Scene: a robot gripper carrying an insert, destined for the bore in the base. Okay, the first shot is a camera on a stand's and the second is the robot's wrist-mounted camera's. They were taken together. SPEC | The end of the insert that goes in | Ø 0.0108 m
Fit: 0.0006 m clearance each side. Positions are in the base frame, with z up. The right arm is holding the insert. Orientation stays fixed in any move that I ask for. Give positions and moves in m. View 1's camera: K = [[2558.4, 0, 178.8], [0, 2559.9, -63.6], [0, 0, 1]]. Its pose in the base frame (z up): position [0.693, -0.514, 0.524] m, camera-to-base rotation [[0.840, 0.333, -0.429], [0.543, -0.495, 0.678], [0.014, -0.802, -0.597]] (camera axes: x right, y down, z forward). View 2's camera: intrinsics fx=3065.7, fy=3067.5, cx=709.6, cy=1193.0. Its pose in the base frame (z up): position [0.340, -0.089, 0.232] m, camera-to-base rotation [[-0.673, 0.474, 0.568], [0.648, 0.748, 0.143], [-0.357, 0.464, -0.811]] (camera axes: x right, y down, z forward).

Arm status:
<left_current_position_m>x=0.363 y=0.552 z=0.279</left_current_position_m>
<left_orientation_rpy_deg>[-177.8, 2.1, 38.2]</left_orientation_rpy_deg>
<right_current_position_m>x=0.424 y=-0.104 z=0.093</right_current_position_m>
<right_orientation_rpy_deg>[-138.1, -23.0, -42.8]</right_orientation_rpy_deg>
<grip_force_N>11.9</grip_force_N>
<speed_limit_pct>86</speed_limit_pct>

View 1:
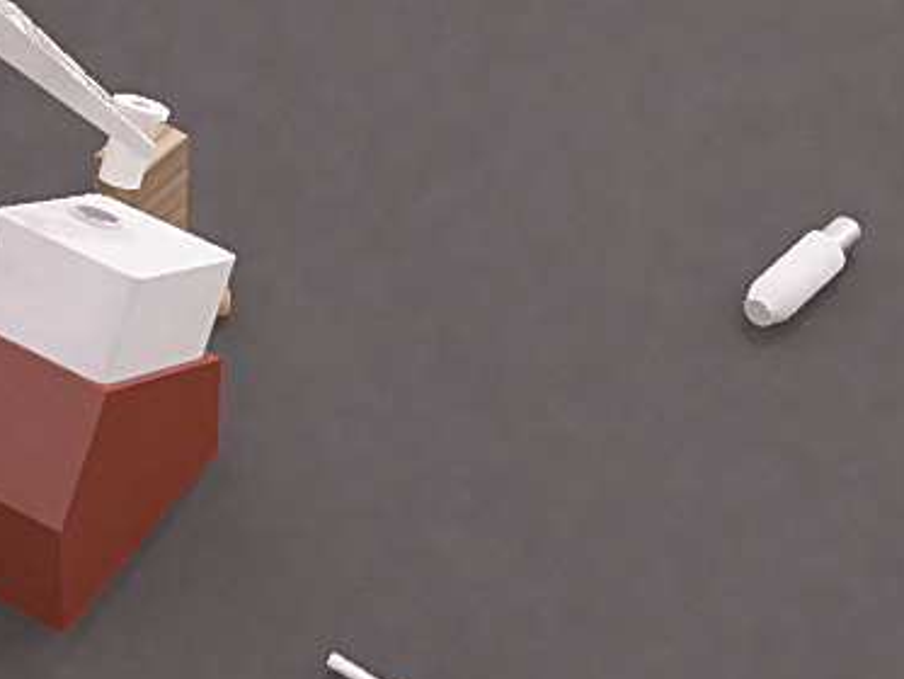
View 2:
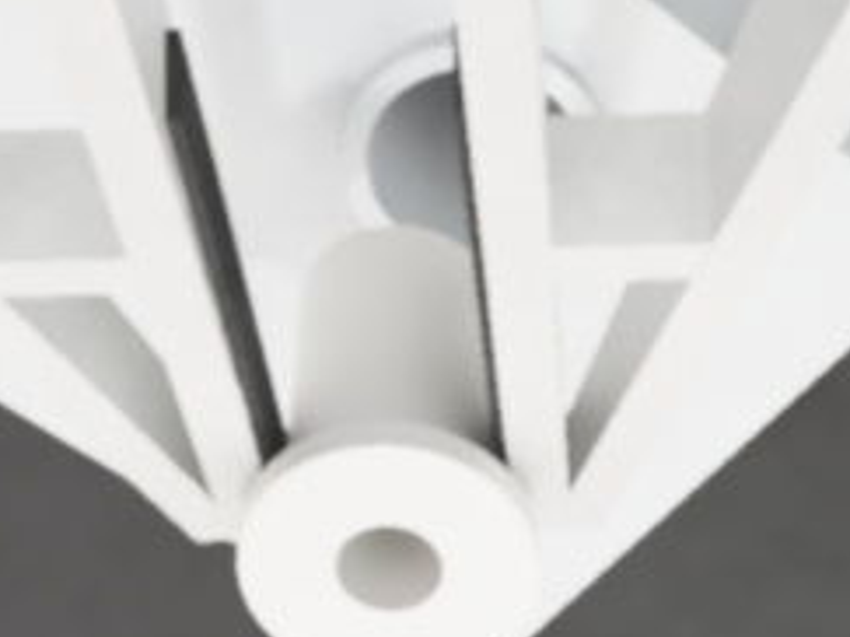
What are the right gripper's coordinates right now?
x=0.424 y=-0.104 z=0.093
